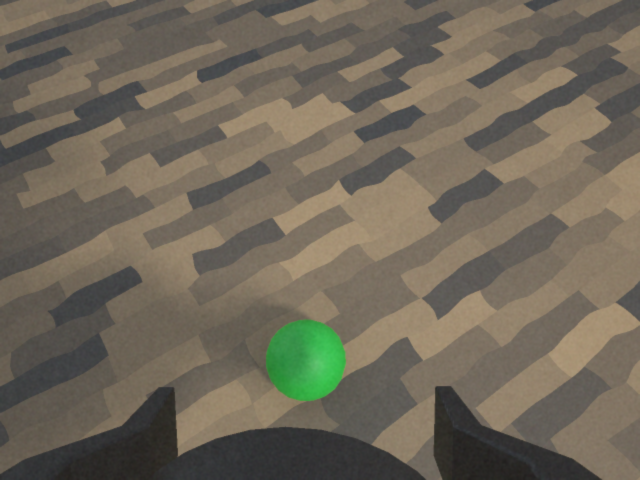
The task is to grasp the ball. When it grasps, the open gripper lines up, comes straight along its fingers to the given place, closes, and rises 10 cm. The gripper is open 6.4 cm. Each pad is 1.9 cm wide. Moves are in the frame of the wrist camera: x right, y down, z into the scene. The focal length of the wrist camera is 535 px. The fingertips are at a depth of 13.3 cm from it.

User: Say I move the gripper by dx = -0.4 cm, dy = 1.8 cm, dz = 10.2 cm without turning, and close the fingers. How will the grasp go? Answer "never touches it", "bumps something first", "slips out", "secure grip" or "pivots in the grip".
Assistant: secure grip
